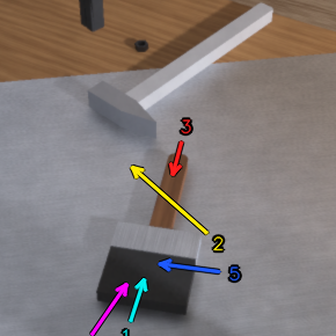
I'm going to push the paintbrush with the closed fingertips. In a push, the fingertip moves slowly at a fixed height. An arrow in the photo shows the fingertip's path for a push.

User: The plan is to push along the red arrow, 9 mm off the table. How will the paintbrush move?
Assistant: It slides along with almost no turn.
